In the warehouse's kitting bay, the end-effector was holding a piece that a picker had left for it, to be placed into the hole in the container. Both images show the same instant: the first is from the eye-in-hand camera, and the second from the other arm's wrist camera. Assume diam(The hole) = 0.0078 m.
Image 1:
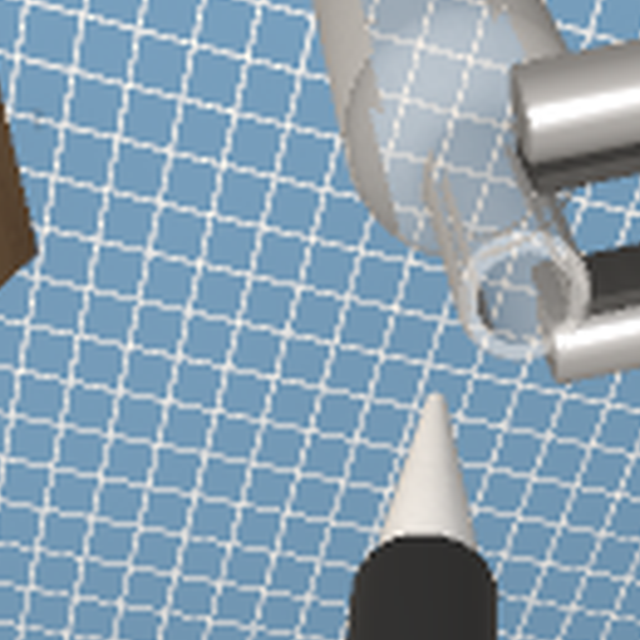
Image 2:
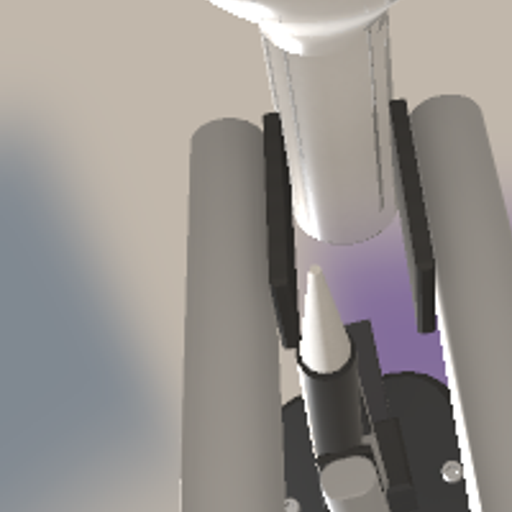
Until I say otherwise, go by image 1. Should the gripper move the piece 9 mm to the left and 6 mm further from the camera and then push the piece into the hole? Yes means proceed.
No. That move goes the wrong way. Swing the piece's back end 7° to the right and 3° further from the camera, pivoting on its tip. Move the piece 9 mm to the right and 6 mm further from the camera. Then push it straight in.
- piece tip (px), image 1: (435, 402)
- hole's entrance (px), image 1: (524, 299)
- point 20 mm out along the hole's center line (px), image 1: (563, 412)
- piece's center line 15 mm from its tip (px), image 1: (429, 507)
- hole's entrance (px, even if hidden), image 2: (346, 203)
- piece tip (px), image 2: (315, 269)
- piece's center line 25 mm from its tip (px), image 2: (325, 348)
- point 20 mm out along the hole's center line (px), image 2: (358, 308)
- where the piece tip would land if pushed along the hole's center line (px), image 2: (293, 141)
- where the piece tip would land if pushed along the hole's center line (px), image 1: (402, 262)

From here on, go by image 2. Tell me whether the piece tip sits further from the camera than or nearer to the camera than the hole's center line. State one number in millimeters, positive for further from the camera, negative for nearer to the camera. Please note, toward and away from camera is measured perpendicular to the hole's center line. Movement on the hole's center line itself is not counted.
10

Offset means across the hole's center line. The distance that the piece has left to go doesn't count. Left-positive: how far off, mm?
5 mm

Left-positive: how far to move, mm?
-5 mm
